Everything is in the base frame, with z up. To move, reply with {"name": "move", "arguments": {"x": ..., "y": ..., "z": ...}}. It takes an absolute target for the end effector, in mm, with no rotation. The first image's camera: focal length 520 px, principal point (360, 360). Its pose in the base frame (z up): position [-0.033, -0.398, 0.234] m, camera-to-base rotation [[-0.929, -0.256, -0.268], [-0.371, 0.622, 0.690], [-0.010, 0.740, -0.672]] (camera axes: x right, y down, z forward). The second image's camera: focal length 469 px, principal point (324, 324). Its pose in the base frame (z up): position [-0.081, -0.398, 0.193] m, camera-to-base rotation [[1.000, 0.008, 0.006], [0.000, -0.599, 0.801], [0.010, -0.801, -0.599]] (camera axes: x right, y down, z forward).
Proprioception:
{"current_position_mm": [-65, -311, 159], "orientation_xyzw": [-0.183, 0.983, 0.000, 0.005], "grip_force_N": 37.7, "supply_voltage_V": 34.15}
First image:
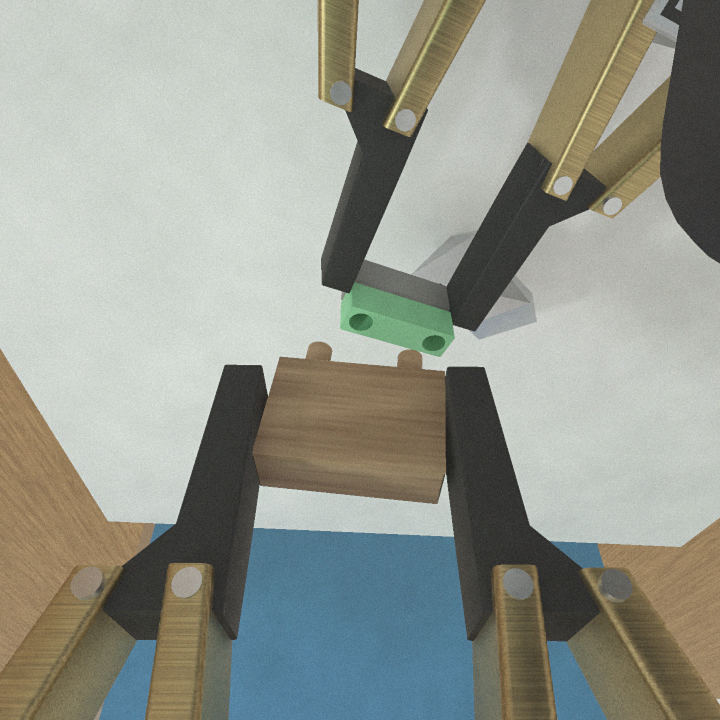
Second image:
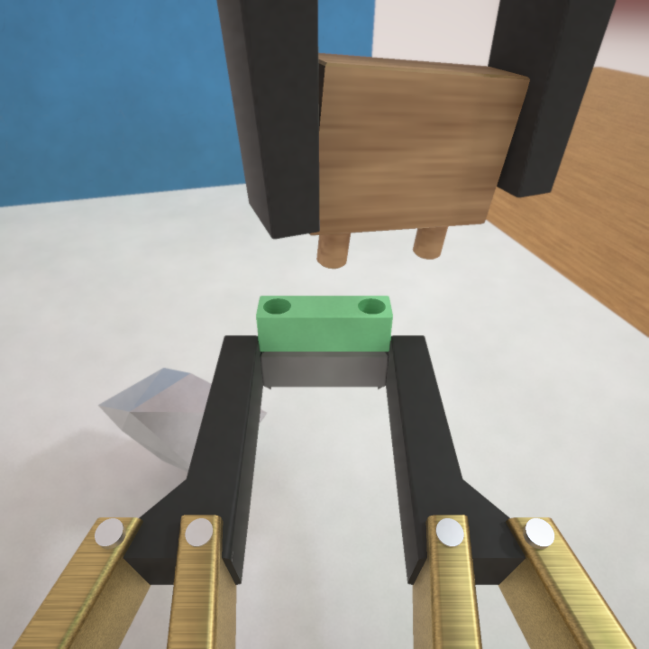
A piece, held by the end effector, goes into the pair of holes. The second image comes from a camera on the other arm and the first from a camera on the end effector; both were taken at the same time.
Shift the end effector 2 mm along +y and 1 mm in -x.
{"name": "move", "arguments": {"x": -66, "y": -309, "z": 159}}

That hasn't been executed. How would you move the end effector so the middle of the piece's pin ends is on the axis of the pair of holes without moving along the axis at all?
{"name": "move", "arguments": {"x": -77, "y": -307, "z": 159}}
